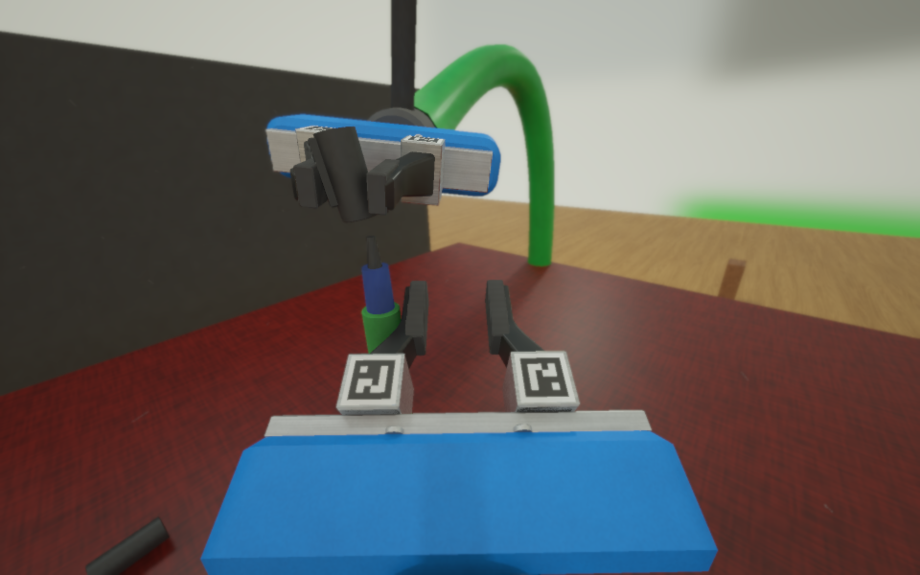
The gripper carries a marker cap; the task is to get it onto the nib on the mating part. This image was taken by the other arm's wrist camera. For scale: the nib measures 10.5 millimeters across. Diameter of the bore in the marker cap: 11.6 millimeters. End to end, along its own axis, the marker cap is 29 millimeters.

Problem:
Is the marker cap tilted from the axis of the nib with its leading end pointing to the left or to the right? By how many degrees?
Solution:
right, 9 degrees

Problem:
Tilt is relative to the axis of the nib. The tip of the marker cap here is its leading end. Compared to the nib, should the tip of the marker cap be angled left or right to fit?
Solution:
Left.

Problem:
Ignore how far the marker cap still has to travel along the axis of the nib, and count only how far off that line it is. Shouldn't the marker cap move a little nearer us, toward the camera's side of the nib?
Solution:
Yes

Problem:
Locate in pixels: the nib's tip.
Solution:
(370, 236)

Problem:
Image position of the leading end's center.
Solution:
(361, 217)

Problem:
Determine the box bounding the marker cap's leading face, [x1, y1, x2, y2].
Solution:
[342, 212, 380, 222]

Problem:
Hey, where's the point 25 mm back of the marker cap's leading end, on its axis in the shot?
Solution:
(338, 144)

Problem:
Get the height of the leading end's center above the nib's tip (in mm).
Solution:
5.2 mm

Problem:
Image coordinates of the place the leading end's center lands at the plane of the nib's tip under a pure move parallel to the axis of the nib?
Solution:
(363, 231)

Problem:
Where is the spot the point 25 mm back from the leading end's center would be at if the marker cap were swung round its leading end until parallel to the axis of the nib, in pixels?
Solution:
(350, 143)
